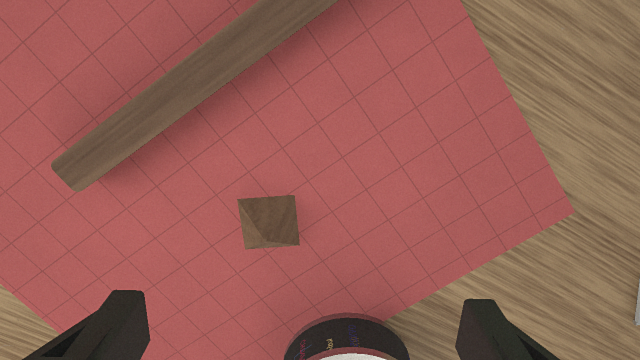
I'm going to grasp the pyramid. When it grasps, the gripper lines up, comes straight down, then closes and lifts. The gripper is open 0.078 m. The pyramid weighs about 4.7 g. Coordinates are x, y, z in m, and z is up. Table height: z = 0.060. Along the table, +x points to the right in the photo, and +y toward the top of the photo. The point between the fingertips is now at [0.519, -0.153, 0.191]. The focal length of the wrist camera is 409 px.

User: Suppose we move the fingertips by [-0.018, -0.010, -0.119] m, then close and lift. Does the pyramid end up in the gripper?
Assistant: No
